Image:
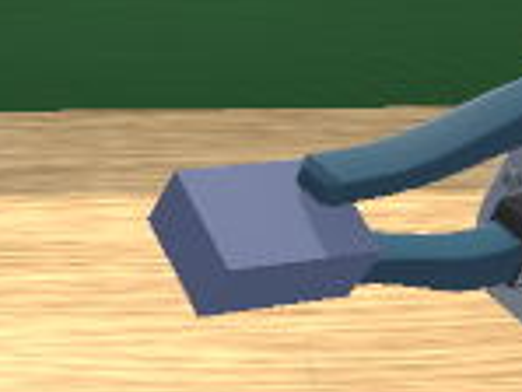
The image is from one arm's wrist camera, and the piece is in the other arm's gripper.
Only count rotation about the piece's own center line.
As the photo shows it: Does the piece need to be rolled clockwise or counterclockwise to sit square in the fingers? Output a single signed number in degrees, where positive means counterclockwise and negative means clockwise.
13
